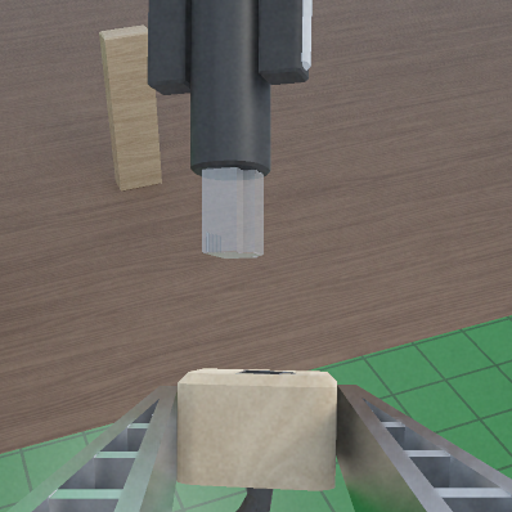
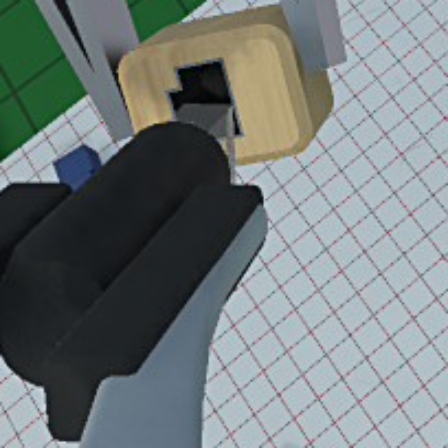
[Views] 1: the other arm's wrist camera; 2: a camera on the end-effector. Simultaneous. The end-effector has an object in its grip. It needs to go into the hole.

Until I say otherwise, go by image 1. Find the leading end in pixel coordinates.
[230, 255]

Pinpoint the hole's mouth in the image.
[261, 372]

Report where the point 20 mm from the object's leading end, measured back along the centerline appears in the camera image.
[230, 145]

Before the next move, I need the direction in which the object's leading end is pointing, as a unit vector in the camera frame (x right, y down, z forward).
[0.00, 1.00, 0.01]

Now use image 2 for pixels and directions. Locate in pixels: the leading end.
[210, 144]

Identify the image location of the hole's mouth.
[209, 102]

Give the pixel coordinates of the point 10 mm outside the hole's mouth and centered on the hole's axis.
[189, 121]

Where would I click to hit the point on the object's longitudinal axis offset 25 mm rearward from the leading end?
[153, 211]

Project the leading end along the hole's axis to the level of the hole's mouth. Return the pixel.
[250, 101]

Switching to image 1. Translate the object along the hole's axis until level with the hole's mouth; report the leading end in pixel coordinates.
[228, 371]

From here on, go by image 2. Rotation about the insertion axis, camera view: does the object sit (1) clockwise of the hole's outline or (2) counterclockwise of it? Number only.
1

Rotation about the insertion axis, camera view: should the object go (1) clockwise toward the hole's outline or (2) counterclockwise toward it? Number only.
2

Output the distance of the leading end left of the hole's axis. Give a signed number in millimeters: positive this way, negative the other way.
-6

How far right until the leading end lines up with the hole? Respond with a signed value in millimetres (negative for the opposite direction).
-6

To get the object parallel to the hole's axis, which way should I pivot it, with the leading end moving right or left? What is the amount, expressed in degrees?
1° right

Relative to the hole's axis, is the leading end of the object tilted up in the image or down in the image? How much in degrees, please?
0°

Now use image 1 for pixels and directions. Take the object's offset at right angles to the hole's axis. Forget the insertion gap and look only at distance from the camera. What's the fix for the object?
Move it toward the camera.

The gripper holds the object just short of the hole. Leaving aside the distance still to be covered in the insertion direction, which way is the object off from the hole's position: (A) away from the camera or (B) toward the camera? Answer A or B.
A

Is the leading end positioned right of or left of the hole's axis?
left

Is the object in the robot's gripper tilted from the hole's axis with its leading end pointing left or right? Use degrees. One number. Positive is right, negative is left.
1
